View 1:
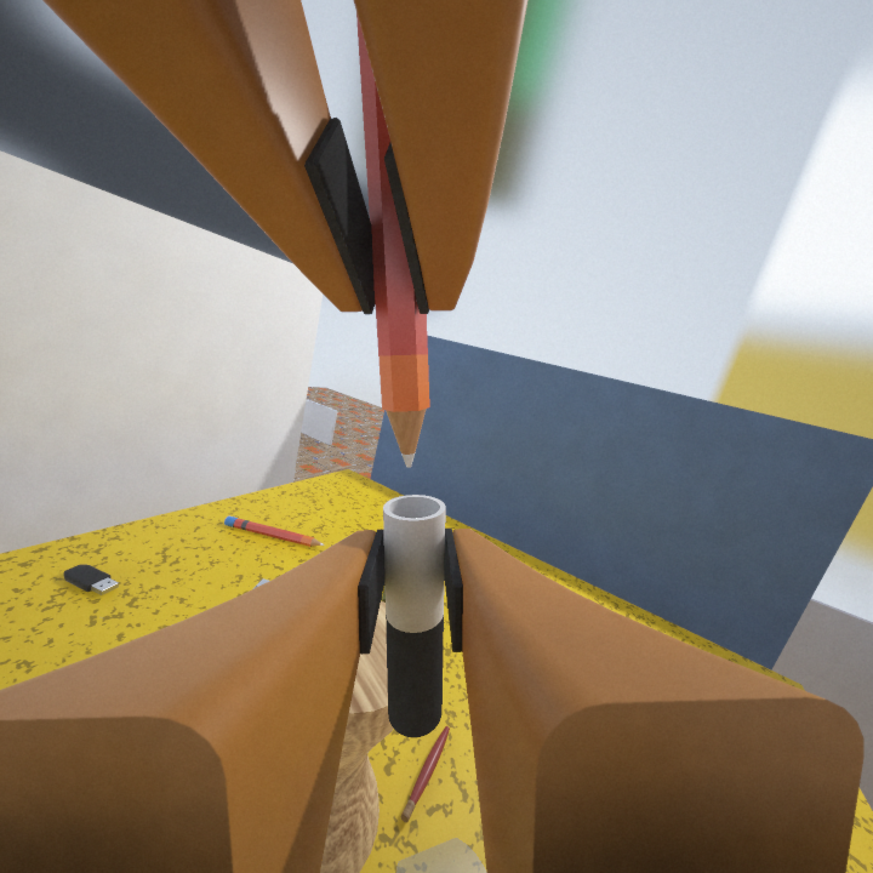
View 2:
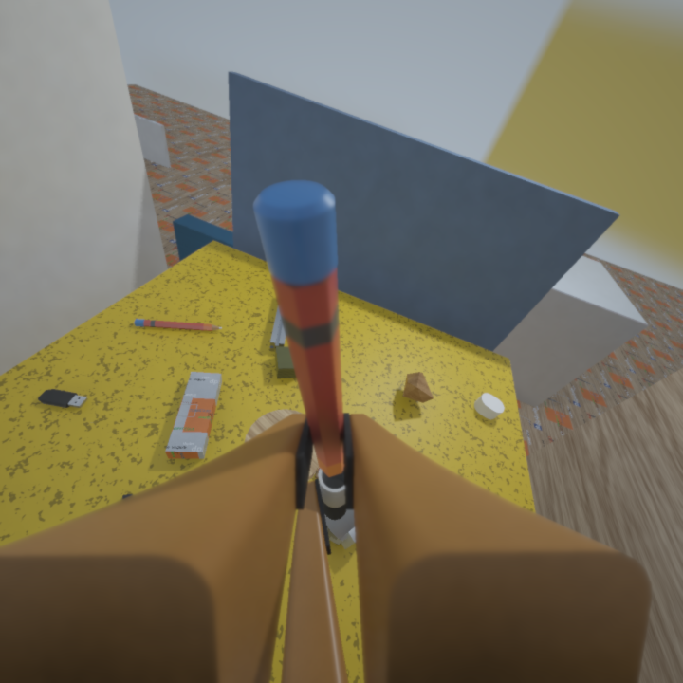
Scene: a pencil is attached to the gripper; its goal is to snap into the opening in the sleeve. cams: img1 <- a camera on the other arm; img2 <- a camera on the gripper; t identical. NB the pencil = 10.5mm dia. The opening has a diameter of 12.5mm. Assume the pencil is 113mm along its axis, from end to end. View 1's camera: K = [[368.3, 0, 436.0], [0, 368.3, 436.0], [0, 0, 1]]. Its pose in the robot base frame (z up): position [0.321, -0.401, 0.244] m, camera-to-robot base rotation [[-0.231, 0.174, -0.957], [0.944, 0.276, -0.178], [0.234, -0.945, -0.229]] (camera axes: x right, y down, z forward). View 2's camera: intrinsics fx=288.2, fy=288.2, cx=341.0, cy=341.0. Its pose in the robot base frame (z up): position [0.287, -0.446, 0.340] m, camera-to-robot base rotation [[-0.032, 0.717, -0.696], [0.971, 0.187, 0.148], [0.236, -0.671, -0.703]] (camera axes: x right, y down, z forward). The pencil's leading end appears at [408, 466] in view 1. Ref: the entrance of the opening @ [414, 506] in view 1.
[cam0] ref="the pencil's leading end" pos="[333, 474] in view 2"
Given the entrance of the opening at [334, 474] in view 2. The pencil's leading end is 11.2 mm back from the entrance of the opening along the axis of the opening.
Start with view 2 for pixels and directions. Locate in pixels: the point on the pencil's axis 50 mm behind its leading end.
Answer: [326, 419]

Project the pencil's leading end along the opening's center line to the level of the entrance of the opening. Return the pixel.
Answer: [334, 482]

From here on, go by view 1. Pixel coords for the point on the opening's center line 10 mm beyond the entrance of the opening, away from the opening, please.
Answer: [414, 467]

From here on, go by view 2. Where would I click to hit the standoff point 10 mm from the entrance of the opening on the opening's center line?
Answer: [334, 466]

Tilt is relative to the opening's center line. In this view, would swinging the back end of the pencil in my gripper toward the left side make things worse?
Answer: Yes

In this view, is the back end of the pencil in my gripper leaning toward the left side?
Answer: Yes

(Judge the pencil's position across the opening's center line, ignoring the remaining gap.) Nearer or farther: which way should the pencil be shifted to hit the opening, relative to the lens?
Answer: Farther

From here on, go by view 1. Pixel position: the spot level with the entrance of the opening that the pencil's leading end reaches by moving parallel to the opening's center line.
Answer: [409, 512]

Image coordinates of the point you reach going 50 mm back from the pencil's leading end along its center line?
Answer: [396, 225]

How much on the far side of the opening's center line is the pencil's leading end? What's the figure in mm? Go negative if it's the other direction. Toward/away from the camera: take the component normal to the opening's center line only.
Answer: -3.1

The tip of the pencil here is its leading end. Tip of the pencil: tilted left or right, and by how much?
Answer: Right by 2°

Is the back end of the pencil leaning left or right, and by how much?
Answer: Left, 2°
